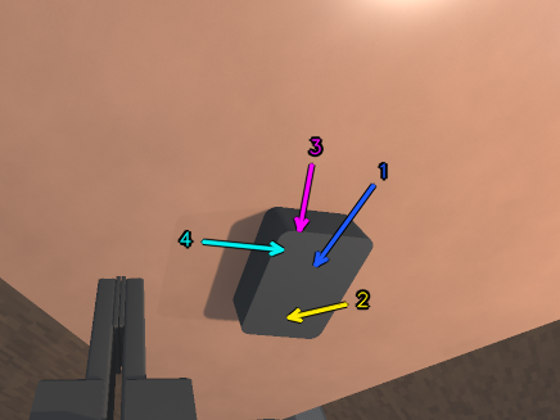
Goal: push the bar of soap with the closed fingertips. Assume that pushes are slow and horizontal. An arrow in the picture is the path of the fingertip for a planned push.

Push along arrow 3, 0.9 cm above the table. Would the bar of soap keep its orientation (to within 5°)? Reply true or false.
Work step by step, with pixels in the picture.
The push goes from [311, 165] to [299, 229].
In the picture, it goes mostly down.
The center of mass is at [294, 276]. Projected to the push's height, it's at [291, 272].
The push's line passes through the center of mass.
Pushing down, through the center of mass, slides it with almost no turn.
Answer: true
